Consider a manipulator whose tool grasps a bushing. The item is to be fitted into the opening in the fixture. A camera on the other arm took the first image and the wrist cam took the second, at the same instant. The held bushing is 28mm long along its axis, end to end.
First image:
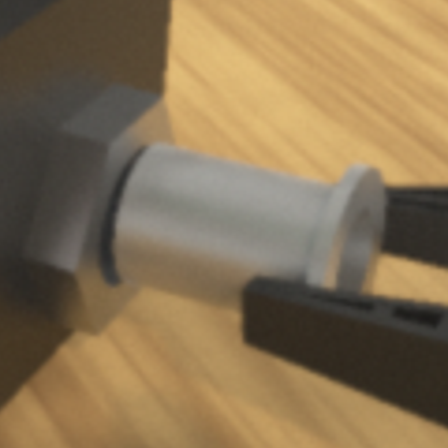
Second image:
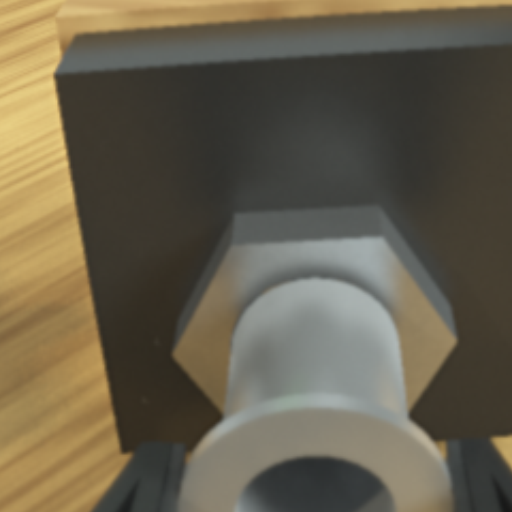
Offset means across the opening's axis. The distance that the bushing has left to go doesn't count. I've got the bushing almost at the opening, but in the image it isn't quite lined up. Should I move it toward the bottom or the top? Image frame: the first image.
bottom

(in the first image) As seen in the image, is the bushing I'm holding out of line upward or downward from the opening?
upward

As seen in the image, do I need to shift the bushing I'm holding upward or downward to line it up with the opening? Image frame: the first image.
downward

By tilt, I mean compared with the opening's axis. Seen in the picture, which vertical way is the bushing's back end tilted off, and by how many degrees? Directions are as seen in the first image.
Up, 2°

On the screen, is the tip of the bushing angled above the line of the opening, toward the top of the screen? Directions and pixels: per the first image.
No
